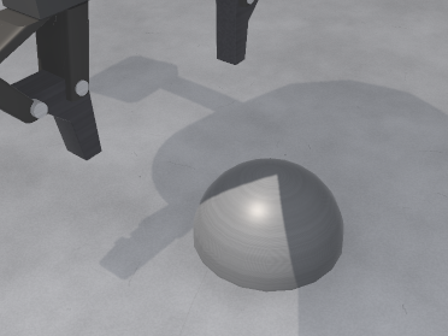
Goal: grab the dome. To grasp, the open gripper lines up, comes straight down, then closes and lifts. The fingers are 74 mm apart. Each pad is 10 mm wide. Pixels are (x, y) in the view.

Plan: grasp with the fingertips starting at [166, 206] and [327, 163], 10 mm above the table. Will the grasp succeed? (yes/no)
no
